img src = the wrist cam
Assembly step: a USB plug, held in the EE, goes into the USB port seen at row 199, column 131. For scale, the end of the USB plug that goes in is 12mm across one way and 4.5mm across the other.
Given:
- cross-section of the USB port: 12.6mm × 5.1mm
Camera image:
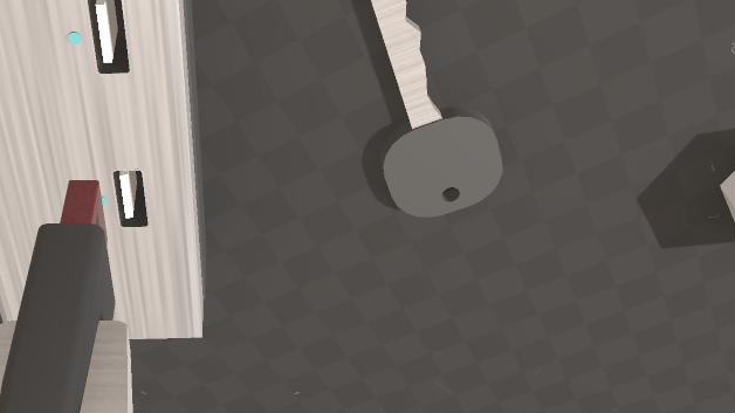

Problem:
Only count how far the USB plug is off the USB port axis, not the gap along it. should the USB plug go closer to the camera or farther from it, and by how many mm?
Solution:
farther from the camera, 12.9 mm
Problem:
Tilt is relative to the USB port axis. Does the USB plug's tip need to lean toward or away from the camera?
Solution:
It needs to lean away from the camera.
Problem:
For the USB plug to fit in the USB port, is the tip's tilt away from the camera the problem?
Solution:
No
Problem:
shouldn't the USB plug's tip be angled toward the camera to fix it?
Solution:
no
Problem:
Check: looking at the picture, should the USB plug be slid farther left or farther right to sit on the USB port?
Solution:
Farther right
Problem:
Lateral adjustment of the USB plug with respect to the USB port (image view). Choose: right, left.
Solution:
Right
